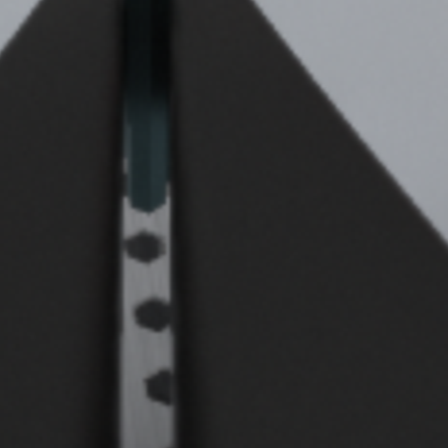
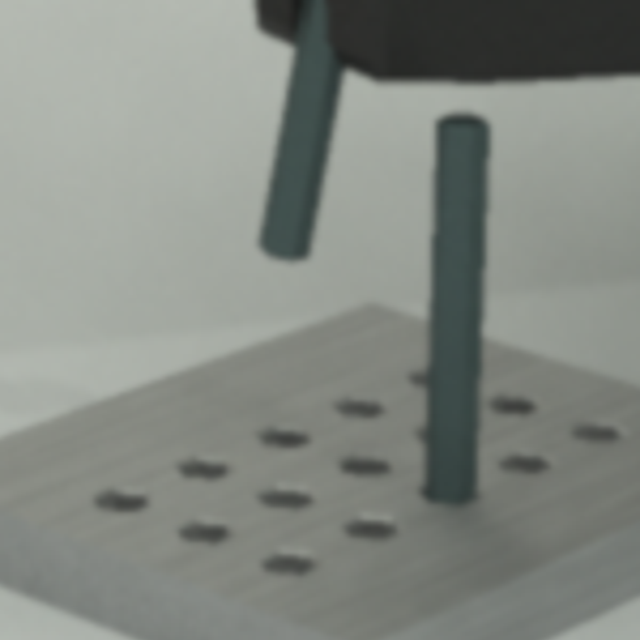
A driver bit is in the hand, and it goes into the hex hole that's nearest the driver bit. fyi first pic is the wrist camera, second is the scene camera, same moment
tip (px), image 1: (146, 197)
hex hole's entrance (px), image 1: (155, 313)
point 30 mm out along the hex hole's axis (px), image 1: (174, 145)
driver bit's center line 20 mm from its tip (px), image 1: (146, 95)
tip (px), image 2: (282, 255)
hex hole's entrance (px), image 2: (285, 436)
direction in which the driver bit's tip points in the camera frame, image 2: [-0.19, 0.91, 0.36]
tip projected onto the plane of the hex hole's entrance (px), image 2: (279, 449)
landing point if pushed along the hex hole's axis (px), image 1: (137, 296)
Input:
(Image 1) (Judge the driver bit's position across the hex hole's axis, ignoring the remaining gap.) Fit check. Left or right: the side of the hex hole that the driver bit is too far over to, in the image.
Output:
Left
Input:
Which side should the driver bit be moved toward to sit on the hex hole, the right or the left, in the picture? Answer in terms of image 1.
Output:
right
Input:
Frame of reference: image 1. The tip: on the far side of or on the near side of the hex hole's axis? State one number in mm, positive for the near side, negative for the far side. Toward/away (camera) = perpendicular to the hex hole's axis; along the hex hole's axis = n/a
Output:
-2.3
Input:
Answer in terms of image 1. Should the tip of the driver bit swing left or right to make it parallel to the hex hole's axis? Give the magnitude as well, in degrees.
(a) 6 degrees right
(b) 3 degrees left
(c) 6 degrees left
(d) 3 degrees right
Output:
b
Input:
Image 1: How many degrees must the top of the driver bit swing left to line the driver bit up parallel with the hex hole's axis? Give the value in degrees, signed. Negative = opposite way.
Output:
-3
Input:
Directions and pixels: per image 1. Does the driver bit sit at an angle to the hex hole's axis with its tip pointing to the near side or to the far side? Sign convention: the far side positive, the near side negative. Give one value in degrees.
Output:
+10
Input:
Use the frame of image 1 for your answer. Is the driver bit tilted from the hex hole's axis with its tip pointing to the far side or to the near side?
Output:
far side
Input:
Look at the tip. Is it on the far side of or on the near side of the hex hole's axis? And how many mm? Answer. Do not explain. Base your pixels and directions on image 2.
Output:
near side, 3.3 mm
